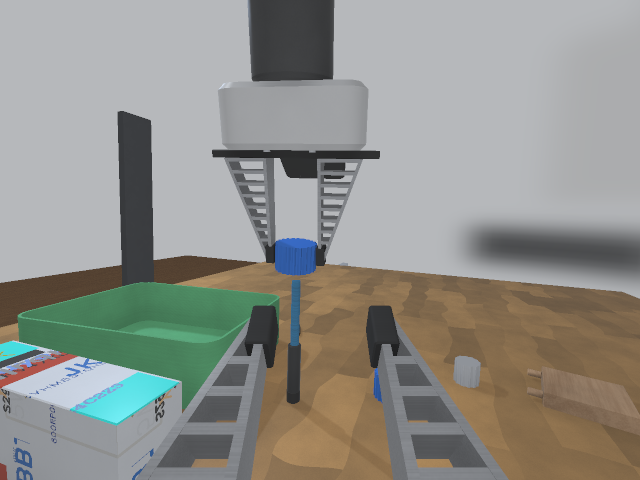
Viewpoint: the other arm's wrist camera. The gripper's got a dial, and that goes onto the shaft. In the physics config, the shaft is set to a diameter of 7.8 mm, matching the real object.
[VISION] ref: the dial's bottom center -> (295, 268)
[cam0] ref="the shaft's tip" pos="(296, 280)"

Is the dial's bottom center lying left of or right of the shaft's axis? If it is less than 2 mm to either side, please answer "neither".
neither

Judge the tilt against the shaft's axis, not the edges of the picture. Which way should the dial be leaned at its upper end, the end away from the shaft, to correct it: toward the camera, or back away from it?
Back away from it

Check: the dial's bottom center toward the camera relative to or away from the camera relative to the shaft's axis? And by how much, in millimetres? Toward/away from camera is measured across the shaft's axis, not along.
Can't tell exactly from this view: somewhere between 9.0 mm toward and 8.0 mm away. A closer look or another angle would help.

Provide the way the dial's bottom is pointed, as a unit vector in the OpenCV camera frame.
[-0.05, 0.97, 0.25]

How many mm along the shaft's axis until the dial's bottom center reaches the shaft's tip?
11.7 mm

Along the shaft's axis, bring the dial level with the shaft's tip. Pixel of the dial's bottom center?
(295, 281)
